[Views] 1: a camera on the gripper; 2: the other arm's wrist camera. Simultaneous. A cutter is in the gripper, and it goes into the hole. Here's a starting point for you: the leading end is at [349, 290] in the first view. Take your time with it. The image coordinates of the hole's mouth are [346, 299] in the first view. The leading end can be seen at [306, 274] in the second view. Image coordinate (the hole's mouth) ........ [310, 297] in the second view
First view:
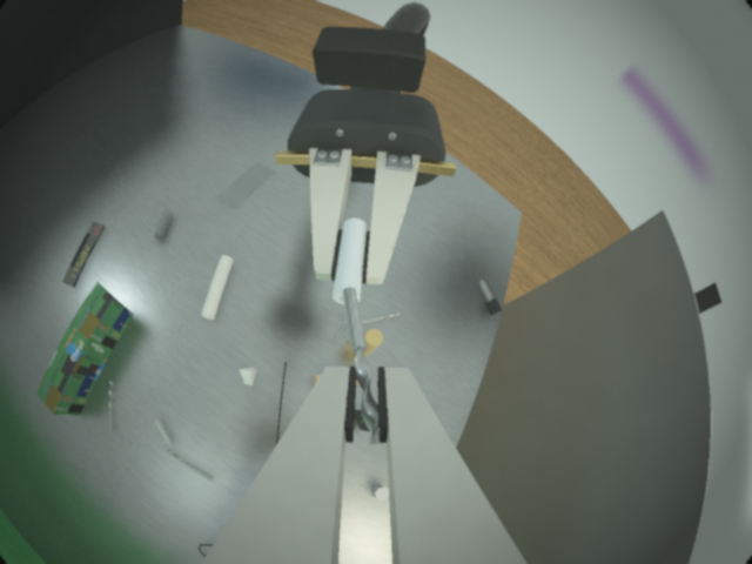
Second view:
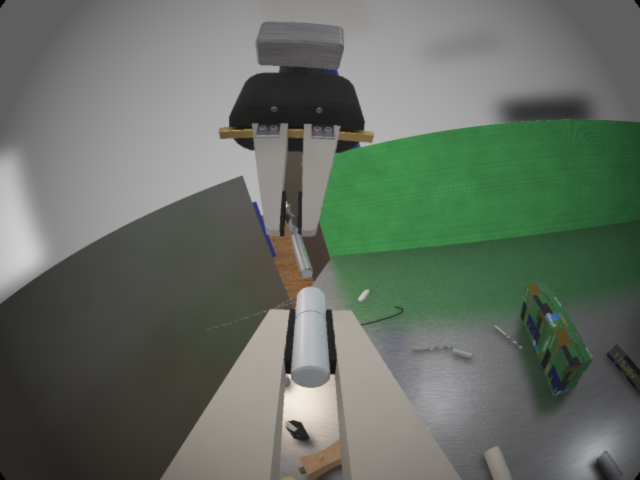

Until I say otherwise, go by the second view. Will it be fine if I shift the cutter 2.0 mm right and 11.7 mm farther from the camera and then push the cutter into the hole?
Not yet. Tilt the cutter's tail end 13 degrees right and 12 degrees farther from the camera, pivoting on its leading end. Then make that move, and guide it straight in.

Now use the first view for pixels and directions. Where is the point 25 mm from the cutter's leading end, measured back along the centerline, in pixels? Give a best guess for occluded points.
[357, 341]

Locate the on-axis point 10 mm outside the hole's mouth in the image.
[343, 319]

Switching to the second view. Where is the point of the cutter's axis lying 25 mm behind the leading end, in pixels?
[296, 241]

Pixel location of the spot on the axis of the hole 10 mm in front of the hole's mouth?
[310, 285]

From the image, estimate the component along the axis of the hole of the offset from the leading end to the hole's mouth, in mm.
1.4

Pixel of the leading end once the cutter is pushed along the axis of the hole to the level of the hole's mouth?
[306, 275]

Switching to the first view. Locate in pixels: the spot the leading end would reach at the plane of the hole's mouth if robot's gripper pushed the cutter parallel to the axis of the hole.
[349, 287]

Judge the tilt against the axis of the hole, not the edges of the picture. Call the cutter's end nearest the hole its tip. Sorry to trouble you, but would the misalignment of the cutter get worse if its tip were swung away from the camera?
Yes

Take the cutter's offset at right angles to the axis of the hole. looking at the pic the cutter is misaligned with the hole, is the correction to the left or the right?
to the left
